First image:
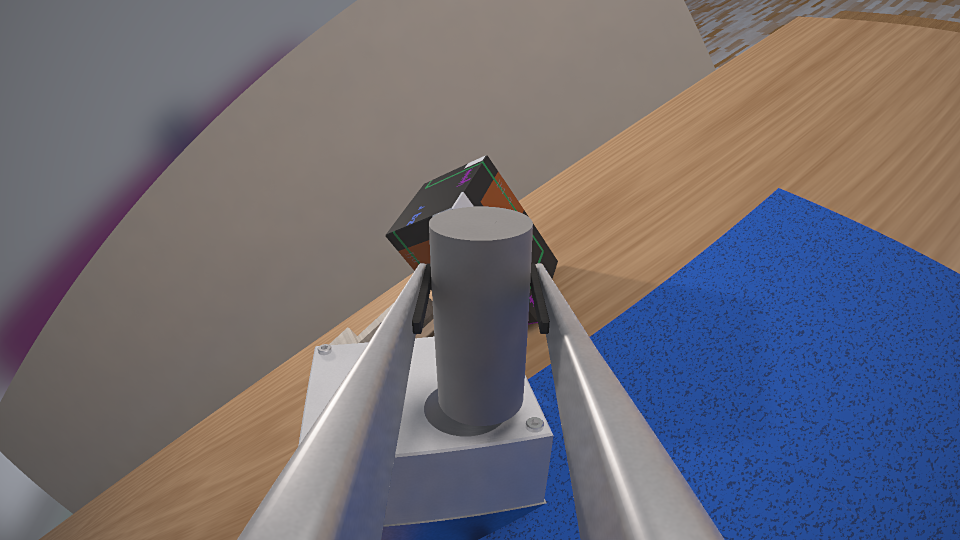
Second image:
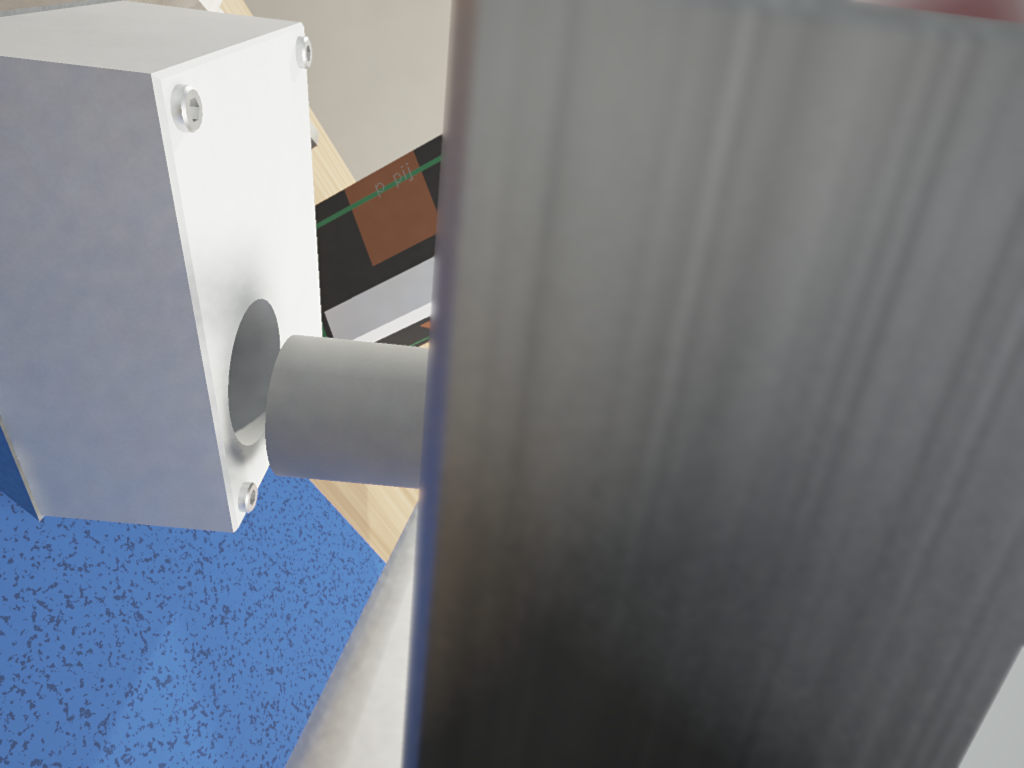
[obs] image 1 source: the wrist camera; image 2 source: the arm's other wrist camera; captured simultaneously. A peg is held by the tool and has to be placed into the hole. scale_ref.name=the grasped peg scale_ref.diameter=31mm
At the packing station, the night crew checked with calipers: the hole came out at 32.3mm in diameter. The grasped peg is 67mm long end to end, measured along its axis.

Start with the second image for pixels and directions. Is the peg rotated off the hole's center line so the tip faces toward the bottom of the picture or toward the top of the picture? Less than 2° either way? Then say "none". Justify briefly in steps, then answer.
Tip at [289, 404]
20 mm back along its center line: [380, 413]
If it were straight, that would be at [380, 413]
The difference has a component of 0.0 px toward the top of the picture
At about 4.55 px/mm, that's 0.0 / 4.55 = 0.0 mm
Its rear end leans asin(0.0 / 20) = 0° that way
=> none
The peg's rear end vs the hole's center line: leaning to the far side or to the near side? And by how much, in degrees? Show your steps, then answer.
If it were straight, the peg would be seen about 74° from end-on
It's seen about 74° from end-on
Its rear end leans 74 - 74 = 0°
=> 0°
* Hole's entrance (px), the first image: [466, 406]
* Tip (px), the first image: [480, 397]
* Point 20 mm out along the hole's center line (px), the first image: [465, 365]
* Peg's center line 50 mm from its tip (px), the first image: [480, 273]
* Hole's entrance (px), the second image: [257, 372]
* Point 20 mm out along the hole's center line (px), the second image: [348, 381]
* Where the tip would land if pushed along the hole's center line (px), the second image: [252, 401]
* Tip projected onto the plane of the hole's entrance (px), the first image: [480, 412]
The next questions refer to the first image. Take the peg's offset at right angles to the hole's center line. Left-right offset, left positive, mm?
-5.5 mm
